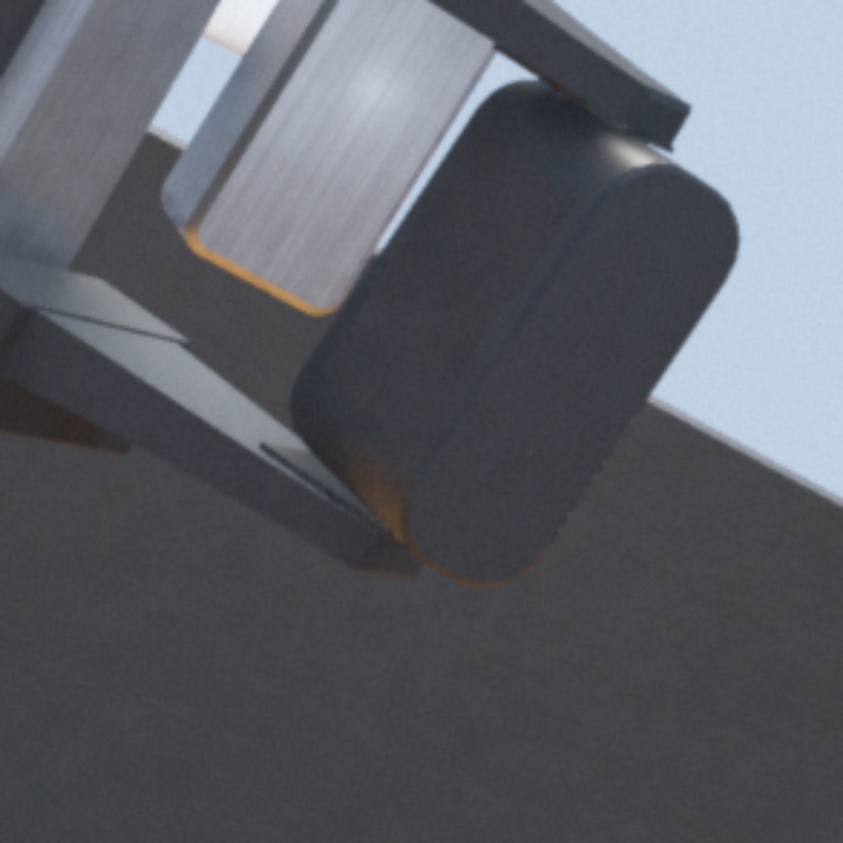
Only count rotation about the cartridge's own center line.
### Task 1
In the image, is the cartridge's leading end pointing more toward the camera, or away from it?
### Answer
toward
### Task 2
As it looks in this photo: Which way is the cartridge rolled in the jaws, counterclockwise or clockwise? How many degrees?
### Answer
4.8 degrees clockwise
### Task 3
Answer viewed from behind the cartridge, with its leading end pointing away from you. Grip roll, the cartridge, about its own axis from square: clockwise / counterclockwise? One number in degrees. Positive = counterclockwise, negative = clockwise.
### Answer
4.8
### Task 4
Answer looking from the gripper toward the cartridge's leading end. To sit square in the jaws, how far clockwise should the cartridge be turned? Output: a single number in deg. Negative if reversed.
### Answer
4.8
